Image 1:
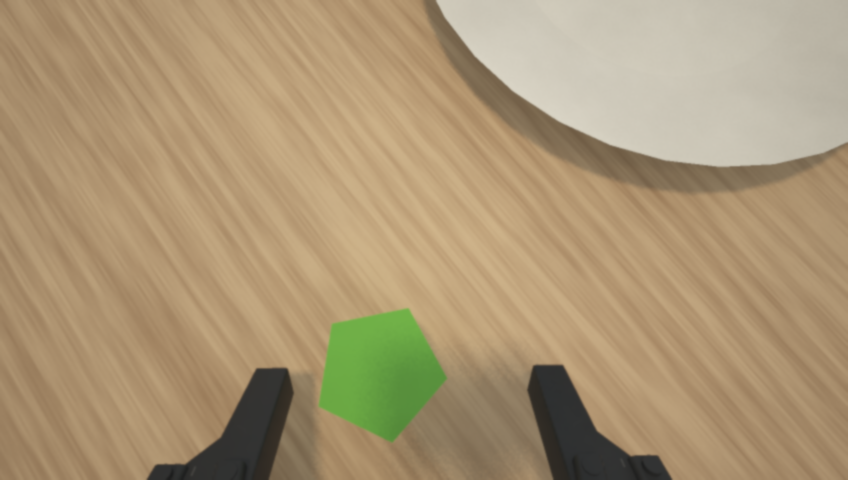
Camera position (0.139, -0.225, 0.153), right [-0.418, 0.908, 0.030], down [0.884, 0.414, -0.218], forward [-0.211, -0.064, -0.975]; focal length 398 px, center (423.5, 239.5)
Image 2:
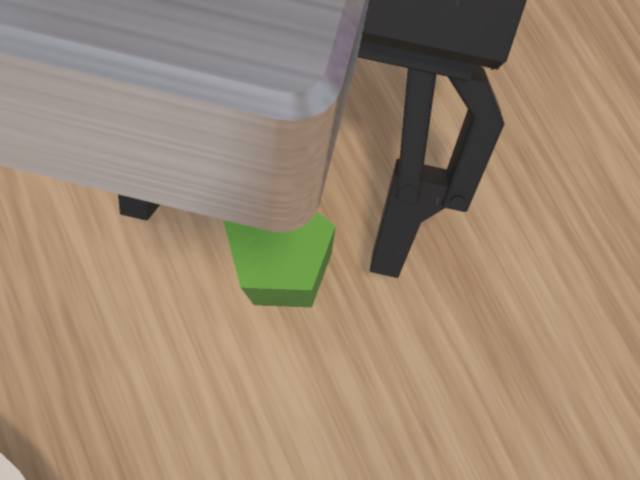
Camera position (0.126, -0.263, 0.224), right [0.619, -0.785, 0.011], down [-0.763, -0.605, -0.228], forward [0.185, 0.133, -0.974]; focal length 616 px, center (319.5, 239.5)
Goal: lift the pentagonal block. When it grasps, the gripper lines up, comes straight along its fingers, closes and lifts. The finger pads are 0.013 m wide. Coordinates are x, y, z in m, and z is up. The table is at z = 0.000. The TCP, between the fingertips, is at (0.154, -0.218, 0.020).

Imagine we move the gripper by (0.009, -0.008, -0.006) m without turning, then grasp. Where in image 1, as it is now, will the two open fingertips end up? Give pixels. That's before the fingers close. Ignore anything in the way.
(263, 394) and (493, 391)

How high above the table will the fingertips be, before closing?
0.014 m

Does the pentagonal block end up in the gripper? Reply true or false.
true
